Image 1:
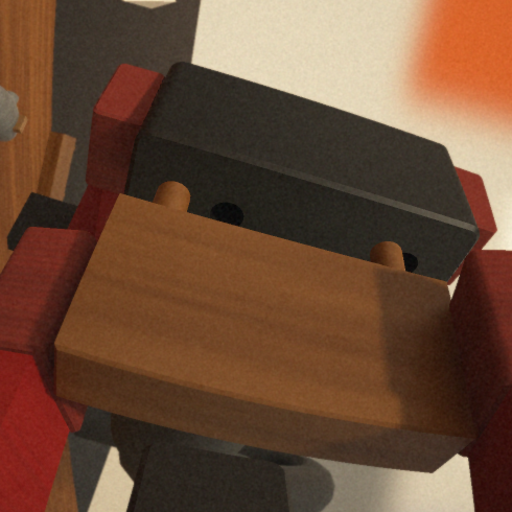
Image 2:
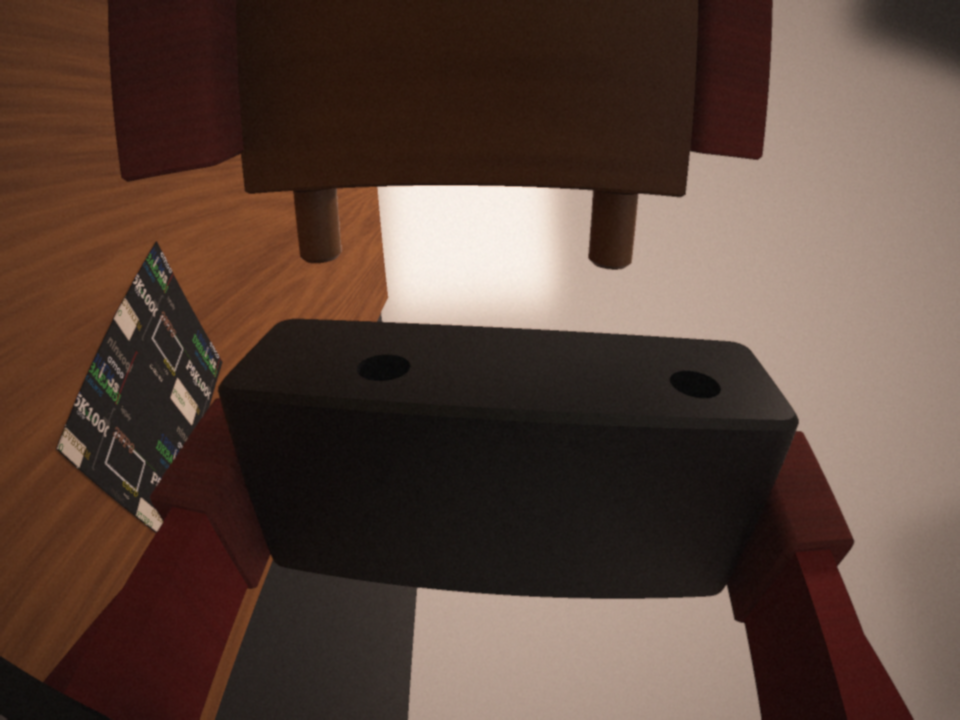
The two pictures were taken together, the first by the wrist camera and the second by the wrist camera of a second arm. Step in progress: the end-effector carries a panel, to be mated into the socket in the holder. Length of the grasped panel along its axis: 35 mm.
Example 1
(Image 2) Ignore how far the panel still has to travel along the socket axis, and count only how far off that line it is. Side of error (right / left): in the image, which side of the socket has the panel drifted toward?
Left
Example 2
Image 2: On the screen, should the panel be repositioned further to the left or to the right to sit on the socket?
It should be repositioned further to the right.
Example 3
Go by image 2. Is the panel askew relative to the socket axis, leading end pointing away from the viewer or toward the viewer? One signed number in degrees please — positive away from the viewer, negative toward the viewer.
-0.1
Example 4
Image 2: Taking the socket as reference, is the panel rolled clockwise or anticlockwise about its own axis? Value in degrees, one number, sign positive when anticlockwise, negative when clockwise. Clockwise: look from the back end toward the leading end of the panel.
+1.0
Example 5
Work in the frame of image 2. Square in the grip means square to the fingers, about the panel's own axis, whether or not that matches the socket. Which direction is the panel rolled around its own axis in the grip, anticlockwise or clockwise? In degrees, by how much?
clockwise, 16.3 degrees
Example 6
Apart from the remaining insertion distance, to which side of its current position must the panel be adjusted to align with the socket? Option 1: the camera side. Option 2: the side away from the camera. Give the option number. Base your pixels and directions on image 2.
1
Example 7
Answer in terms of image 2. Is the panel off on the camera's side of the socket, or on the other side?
the other side
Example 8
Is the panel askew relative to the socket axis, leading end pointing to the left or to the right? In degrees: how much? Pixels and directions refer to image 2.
right, 0.6 degrees
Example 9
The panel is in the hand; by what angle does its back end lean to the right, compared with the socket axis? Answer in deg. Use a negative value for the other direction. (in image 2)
-0.6
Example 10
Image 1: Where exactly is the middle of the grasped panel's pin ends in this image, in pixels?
(283, 223)
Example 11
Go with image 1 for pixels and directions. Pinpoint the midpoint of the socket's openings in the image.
(318, 241)
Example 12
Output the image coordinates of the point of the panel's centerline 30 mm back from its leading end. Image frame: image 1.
(271, 393)
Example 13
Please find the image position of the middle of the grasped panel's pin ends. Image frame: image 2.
(461, 258)
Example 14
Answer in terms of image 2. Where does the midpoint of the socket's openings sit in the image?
(541, 376)
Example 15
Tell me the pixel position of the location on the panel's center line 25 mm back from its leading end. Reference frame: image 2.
(460, 35)
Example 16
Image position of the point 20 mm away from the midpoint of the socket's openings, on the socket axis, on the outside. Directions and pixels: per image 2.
(554, 183)
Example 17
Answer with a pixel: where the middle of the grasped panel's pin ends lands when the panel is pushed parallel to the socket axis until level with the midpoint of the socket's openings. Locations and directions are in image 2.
(461, 333)
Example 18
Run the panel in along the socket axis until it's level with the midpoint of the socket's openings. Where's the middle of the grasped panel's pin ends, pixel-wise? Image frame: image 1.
(284, 186)
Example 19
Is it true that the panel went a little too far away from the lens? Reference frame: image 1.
No
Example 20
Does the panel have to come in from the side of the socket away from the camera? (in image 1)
No
